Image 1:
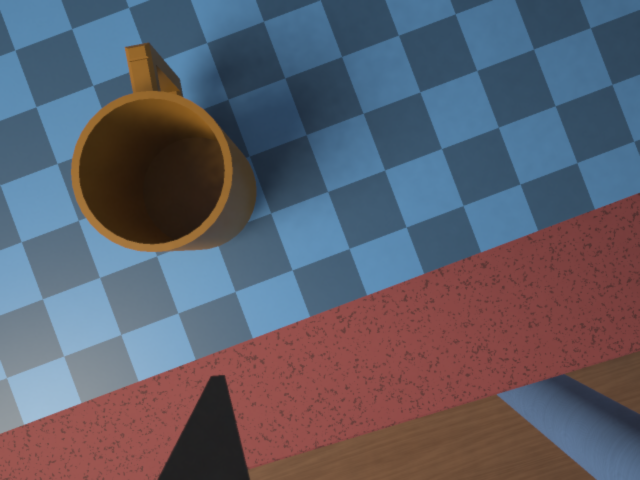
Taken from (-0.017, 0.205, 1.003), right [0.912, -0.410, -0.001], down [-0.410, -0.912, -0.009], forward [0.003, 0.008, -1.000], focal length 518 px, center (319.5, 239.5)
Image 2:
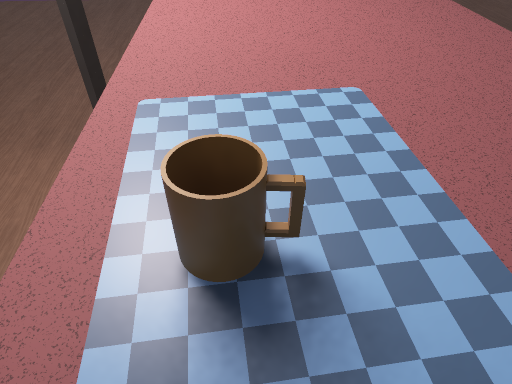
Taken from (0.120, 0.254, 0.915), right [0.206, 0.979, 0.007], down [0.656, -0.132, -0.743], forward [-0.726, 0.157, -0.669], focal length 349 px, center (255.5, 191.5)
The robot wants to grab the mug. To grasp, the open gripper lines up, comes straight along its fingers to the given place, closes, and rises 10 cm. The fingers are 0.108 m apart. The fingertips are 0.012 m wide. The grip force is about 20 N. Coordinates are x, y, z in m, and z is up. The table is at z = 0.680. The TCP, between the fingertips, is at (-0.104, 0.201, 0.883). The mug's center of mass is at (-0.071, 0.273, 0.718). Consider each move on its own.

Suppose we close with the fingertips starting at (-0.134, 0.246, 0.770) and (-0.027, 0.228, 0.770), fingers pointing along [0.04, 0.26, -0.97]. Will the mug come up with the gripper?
No

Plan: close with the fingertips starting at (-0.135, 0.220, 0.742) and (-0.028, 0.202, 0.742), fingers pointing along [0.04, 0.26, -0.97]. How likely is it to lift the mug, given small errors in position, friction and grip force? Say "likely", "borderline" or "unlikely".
unlikely

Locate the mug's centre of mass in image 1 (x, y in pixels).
(179, 173)

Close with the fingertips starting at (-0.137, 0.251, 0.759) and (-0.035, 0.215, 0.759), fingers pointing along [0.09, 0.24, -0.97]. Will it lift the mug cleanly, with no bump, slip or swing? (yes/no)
no

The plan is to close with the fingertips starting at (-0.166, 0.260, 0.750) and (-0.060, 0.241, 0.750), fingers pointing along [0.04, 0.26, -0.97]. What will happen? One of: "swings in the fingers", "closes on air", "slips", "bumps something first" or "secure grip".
bumps something first

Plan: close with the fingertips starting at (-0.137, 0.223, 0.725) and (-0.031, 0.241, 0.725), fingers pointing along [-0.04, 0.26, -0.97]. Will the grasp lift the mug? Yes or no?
No
